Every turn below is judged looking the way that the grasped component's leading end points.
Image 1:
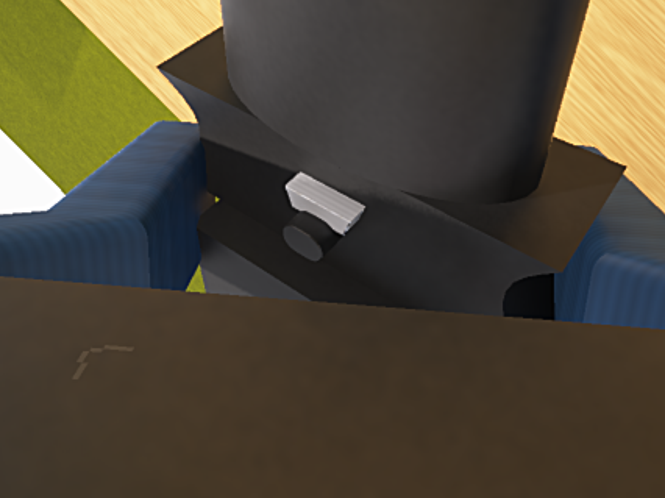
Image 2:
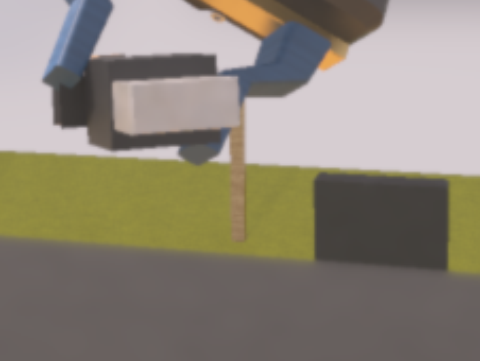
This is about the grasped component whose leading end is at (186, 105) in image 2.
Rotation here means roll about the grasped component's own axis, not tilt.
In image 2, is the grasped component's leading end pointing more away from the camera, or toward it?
toward
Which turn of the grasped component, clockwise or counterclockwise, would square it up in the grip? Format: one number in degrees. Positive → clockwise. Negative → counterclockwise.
-32
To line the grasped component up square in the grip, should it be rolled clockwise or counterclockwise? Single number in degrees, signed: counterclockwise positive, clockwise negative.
32
